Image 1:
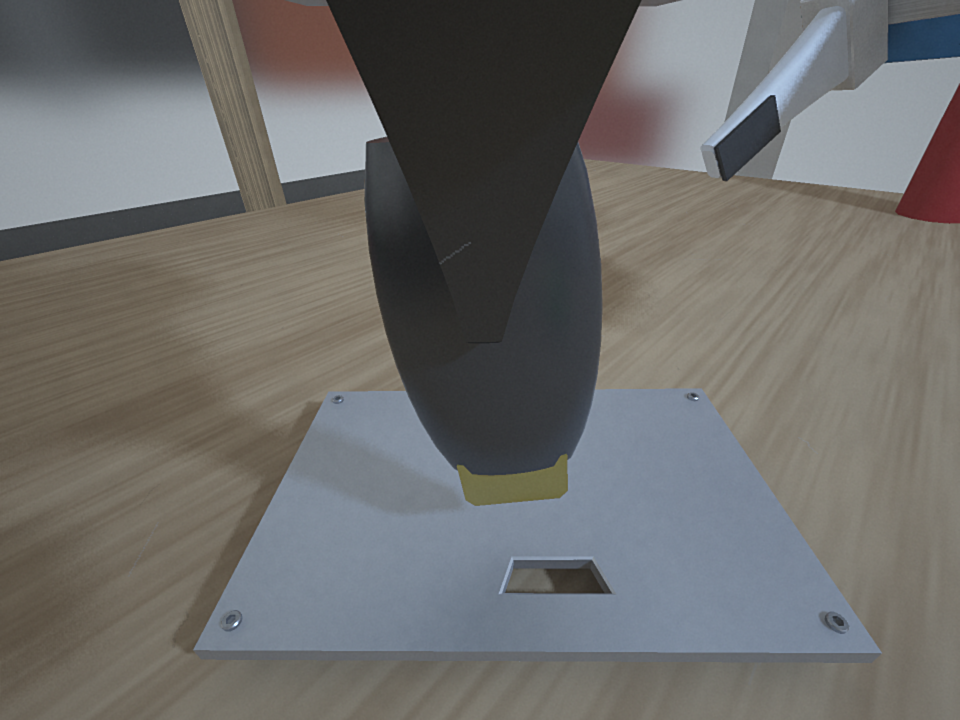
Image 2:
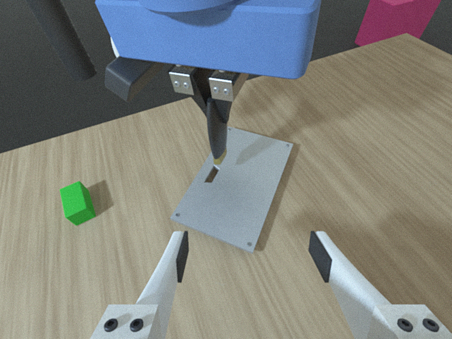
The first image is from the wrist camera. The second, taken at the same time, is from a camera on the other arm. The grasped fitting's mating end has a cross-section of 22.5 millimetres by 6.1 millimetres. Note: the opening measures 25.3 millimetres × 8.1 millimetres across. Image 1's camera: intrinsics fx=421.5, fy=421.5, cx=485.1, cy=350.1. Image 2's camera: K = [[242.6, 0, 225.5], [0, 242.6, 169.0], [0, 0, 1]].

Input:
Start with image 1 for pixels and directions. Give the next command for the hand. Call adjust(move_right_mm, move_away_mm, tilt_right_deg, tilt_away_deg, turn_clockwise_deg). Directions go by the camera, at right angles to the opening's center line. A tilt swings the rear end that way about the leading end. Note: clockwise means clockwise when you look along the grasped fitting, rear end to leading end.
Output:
adjust(10.2, -6.5, 6, 4, 2)
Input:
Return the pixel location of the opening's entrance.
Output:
[554, 574]
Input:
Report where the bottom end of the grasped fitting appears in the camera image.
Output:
[516, 492]
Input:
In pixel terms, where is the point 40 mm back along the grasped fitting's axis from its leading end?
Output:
[497, 351]
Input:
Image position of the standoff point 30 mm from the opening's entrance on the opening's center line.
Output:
[565, 491]
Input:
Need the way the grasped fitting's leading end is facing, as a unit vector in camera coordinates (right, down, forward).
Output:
[0.13, 0.81, 0.58]
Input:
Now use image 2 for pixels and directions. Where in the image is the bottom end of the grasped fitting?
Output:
[221, 159]
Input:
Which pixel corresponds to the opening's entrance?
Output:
[212, 174]
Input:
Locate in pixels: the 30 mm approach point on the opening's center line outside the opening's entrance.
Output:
[209, 157]
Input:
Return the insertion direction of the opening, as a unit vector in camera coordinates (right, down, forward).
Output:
[0.05, 0.60, 0.80]
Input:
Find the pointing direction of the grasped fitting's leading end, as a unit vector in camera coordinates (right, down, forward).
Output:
[0.05, 0.69, 0.72]
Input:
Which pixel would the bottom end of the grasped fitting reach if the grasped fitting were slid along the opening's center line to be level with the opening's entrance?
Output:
[222, 170]
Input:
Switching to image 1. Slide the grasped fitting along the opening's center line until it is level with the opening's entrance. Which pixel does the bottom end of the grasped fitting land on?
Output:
[515, 543]
